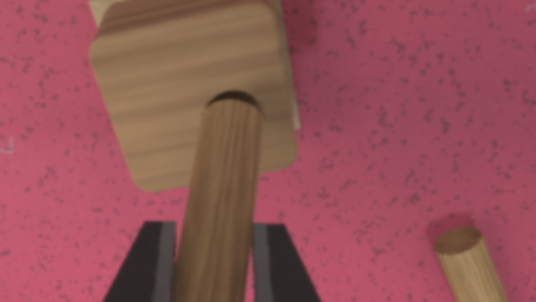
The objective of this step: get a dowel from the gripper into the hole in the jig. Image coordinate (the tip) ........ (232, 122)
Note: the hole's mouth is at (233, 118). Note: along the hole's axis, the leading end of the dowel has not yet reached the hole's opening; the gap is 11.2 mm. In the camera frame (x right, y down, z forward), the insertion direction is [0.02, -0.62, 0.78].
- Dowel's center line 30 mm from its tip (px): (212, 260)
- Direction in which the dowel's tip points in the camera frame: [0.13, -0.84, 0.53]
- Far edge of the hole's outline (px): (234, 143)
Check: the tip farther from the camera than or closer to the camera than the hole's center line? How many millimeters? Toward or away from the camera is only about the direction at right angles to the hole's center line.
Closer, 5.3 mm
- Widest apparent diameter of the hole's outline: 58 px
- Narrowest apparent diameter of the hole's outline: 52 px
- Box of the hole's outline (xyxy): [204, 91, 262, 143]
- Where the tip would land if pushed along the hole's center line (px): (232, 95)
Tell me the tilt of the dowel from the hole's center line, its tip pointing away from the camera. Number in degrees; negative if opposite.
-19
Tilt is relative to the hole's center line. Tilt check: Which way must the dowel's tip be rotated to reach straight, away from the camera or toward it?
The tip must be rotated 19° away from the camera.
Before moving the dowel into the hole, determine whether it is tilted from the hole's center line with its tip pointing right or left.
Right
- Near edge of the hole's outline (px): (232, 91)
